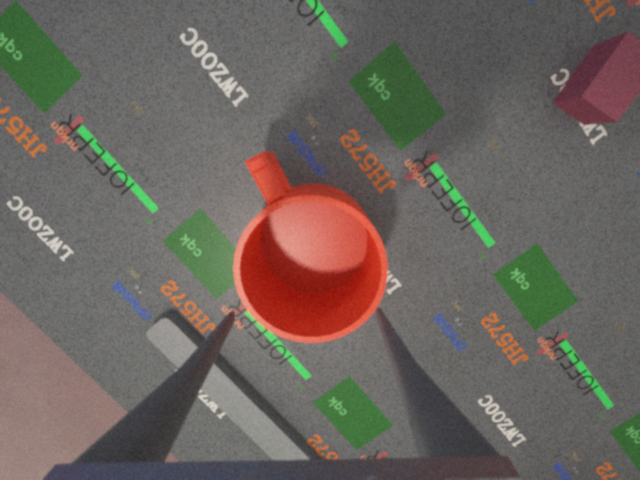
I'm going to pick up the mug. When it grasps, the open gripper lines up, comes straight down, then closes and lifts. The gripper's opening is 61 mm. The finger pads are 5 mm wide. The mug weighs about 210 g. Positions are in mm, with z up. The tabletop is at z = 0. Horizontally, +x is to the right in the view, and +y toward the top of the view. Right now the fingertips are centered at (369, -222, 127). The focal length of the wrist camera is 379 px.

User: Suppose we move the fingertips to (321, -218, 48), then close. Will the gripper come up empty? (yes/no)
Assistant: no

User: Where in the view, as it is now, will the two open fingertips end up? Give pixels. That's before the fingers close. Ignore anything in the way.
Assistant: (187, 257) and (283, 254)

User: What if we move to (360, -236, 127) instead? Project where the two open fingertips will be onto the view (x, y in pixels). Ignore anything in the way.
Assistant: (216, 345) and (354, 342)

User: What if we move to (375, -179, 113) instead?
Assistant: (251, 211) and (389, 207)

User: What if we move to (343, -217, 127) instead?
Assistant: (173, 305) and (315, 301)

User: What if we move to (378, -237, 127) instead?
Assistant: (256, 348) and (394, 345)
